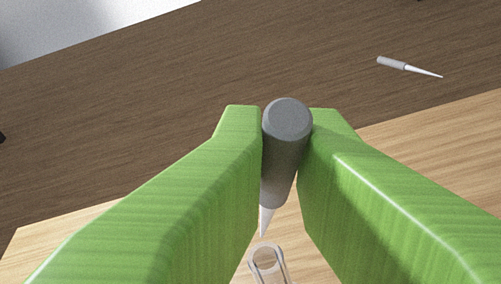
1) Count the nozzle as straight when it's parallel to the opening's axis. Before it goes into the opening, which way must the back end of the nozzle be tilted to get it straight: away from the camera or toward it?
The back end must be tilted 22° away from the camera.

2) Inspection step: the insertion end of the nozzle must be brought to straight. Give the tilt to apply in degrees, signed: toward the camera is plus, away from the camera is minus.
22°

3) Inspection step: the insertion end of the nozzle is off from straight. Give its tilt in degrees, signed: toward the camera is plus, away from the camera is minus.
-22°

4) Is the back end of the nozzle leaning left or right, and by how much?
Right, 8°

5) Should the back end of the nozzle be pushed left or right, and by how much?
Left, 8°

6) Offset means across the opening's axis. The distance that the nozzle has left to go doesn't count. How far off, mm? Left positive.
-2 mm
